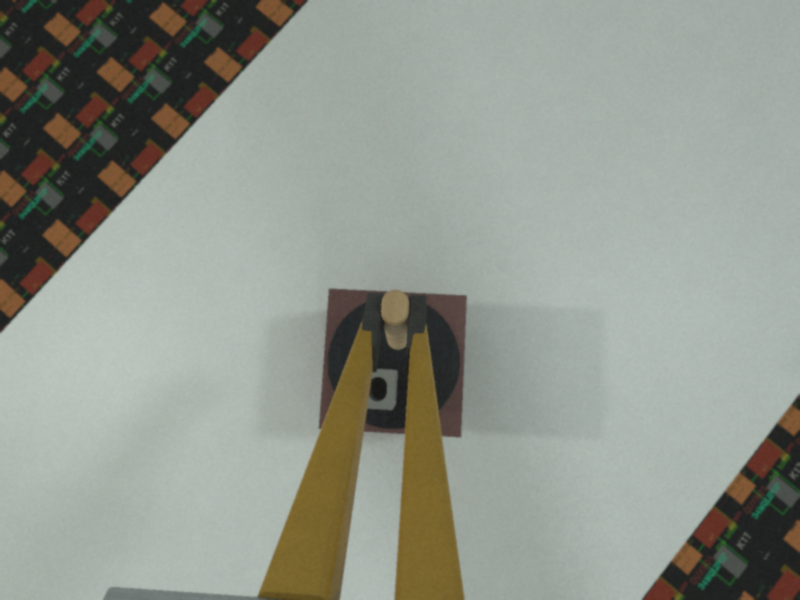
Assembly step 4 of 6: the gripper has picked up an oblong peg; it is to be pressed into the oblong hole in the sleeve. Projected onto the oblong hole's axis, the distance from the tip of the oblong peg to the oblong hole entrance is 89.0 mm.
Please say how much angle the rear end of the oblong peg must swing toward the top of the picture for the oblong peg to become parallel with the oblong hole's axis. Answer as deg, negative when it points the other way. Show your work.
Tip at (398, 335)
50 mm back along its center line: (395, 307)
If it were straight, that would be at (393, 326)
The difference has a component of 19.3 px toward the top of the picture
At about 2.83 px/mm, that's 19.3 / 2.83 = 6.8 mm
Its rear end leans asin(6.8 / 50) = 8° that way, so its tip points toward the bottom of the picture
So: -8

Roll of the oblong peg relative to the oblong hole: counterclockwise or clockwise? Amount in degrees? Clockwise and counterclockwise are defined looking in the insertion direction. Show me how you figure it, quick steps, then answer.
Across its tip, its midline runs from (389, 334) to (407, 335)
Matched to the oblong hole, that would run from (389, 334) to (407, 335)
So it's rolled about 0°
So: 0°

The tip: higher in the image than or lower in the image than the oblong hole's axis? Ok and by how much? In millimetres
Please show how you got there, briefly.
Tip at (398, 335), oblong hole at (377, 389)
Gap along the axis ≈ 89.0 mm
Pushed straight in, it lands at (403, 344)
Its miss has a component of 45.0 px toward the top of the picture
Scale that way ≈ 1.66 px/mm
Offset = 45.0 / 1.66 = 27.1 mm
So: 27.1 mm higher

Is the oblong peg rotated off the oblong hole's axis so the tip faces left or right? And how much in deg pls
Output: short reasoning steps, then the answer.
Tip at (398, 335)
50 mm back along its center line: (395, 307)
If it were straight, that would be at (393, 326)
The difference has a component of 1.6 px right
At about 2.84 px/mm, that's 1.6 / 2.84 = 0.6 mm
Its rear end leans asin(0.6 / 50) = 1° that way, so its tip points left
So: 1° left

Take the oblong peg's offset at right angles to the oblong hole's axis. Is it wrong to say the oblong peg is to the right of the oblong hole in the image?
No

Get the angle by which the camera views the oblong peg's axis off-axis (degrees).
11

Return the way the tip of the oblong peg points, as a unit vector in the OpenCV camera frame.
[0.02, 0.26, 0.97]

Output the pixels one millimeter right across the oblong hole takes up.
1.7
